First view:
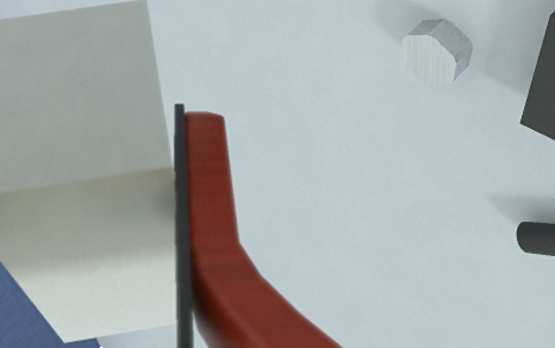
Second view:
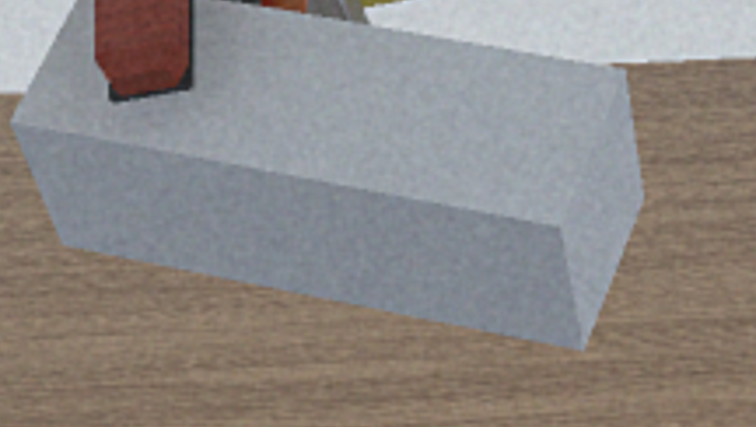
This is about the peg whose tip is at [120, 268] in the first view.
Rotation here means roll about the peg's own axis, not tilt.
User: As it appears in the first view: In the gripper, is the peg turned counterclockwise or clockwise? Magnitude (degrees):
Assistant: 8.0° counterclockwise

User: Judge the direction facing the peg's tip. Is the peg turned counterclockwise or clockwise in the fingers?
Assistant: clockwise

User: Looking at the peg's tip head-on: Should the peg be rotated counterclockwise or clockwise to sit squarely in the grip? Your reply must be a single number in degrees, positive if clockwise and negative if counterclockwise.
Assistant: -8.0

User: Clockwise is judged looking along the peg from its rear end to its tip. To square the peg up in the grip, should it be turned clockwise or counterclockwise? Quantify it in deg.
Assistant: 8.0° clockwise
